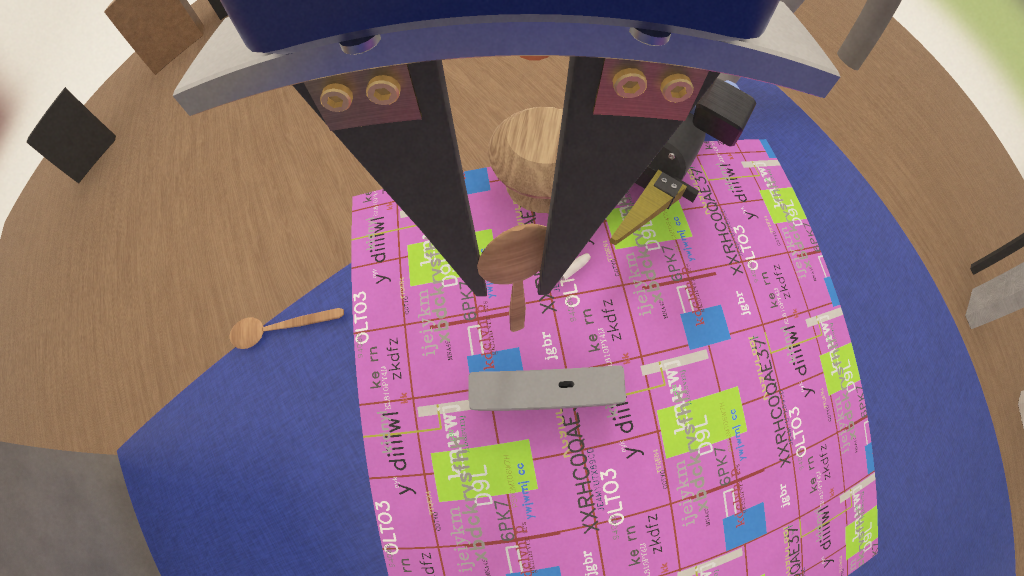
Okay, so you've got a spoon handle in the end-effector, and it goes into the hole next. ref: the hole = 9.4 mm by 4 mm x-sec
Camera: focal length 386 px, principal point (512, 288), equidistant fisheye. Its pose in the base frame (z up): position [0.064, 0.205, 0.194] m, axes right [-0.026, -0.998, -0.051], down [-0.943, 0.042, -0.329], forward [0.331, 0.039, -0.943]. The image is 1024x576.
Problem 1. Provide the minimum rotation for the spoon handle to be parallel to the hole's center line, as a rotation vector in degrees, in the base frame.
[-2, 0, 0]
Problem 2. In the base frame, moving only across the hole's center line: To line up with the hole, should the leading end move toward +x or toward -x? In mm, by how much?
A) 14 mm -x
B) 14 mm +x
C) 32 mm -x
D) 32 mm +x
C
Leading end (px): (517, 329)
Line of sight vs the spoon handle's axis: 13°
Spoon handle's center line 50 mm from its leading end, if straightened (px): (513, 304)
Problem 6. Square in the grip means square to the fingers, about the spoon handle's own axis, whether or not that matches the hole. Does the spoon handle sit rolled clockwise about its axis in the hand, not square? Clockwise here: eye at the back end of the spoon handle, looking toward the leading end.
No
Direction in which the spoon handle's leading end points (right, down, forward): [0.01, 0.33, 0.94]
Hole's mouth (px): (566, 384)
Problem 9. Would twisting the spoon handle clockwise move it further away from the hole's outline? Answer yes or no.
No
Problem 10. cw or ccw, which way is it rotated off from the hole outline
ccw
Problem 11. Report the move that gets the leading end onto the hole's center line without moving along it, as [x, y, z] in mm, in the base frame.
[-32.4, -27.6, 0.0]
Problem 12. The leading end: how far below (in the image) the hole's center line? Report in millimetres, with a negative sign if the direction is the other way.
-32
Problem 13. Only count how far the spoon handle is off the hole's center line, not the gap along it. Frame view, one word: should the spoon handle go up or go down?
down
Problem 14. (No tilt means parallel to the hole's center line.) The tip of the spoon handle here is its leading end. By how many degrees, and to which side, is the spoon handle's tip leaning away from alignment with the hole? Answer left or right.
2 degrees, left
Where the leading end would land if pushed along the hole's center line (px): (517, 333)
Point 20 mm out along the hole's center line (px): (569, 381)
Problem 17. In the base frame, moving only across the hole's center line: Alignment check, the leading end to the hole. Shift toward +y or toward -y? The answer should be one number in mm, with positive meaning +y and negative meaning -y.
-28
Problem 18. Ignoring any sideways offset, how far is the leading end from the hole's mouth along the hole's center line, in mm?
Can't tell exactly when looking along the axis: roughly 1 to 25 mm. A look from the side would settle it.
